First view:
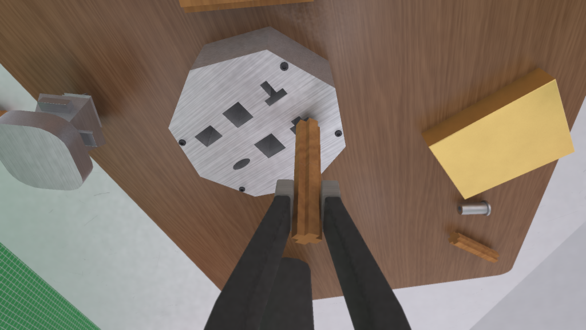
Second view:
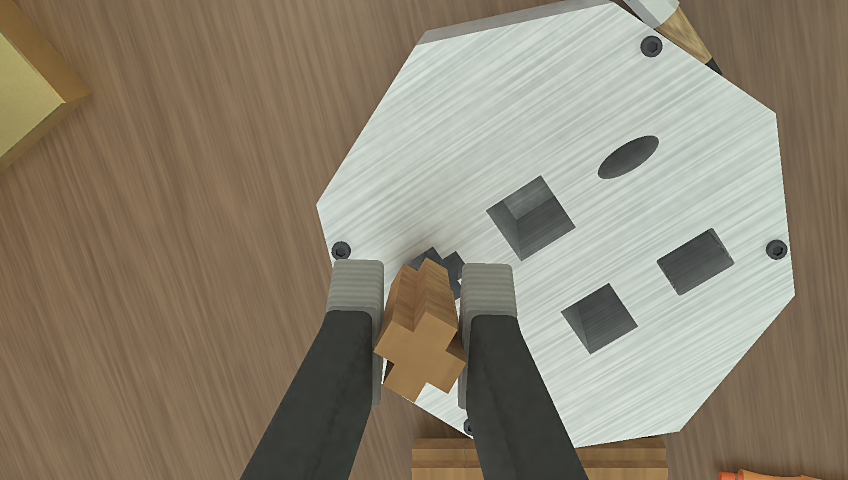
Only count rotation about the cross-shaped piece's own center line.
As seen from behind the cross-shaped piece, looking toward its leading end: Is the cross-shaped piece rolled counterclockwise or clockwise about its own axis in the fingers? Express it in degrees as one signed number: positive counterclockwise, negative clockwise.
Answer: -28
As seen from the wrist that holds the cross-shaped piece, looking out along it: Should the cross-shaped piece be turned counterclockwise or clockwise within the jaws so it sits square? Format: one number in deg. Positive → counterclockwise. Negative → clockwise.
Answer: 28
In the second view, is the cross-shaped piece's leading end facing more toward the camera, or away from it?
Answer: Away
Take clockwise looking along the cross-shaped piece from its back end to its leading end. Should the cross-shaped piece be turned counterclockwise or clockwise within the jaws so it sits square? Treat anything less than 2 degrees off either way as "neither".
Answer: Counterclockwise
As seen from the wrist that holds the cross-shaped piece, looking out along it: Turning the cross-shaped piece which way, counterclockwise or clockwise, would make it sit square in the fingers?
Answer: Counterclockwise
